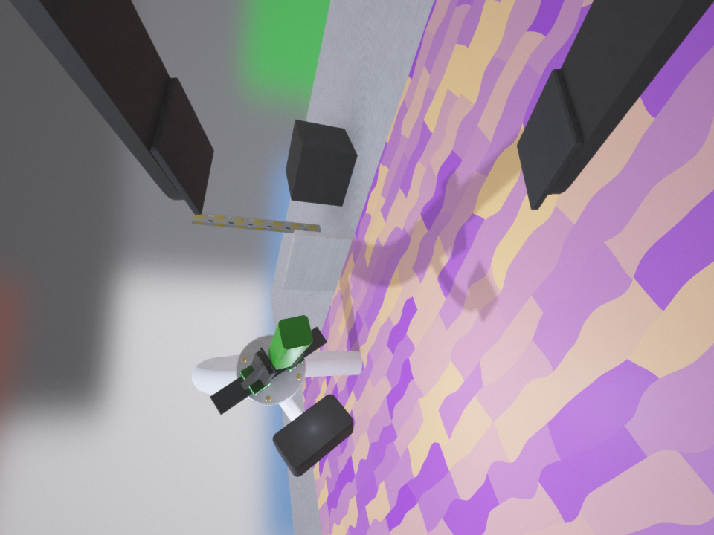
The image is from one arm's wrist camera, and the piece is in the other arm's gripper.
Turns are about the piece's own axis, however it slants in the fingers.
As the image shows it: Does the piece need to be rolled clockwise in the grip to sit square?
no
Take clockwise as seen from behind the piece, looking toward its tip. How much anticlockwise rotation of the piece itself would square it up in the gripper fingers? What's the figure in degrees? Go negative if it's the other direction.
-20.8
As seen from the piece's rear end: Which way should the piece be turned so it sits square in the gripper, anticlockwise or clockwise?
clockwise
